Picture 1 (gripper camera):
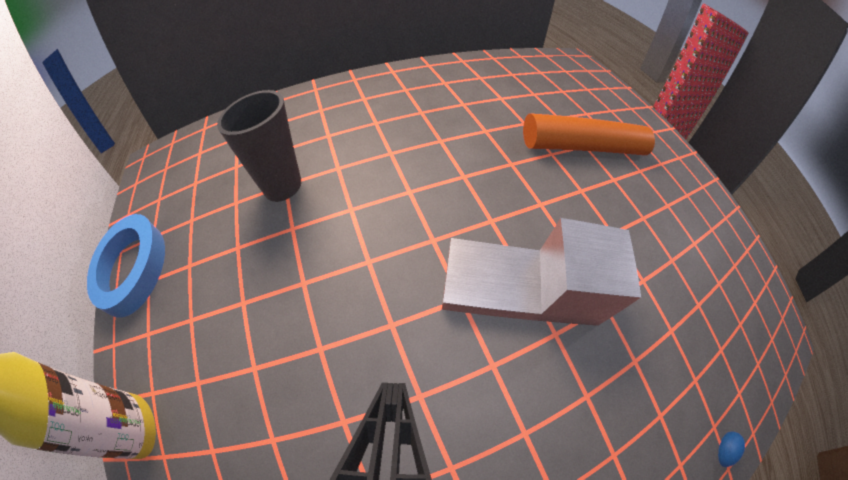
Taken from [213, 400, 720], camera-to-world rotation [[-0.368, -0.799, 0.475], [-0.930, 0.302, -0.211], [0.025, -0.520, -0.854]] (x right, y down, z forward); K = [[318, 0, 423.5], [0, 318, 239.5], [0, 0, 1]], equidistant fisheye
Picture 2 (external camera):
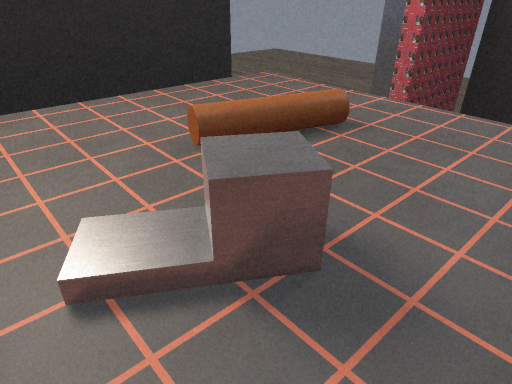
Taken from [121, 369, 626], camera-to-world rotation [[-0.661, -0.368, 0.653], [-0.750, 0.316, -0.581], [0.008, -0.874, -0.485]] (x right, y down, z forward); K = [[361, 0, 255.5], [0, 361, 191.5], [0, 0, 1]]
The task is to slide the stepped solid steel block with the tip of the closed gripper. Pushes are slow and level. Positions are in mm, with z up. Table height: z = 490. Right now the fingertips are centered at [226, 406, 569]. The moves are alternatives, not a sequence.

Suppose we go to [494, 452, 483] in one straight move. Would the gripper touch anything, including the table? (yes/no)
yes

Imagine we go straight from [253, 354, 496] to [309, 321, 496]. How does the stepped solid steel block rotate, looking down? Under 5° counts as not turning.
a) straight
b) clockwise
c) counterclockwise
b

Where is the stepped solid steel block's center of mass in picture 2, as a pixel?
[231, 214]

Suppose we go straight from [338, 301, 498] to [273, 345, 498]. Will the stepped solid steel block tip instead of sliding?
No.

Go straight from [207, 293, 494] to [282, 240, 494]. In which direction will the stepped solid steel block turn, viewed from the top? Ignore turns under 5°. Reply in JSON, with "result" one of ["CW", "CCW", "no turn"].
{"result": "CCW"}

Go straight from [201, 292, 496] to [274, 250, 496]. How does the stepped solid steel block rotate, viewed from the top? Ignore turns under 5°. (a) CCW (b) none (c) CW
a

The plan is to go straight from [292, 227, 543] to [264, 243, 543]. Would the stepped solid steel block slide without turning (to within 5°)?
No.

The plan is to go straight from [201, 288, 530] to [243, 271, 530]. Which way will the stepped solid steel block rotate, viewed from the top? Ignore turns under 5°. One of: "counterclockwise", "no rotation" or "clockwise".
no rotation
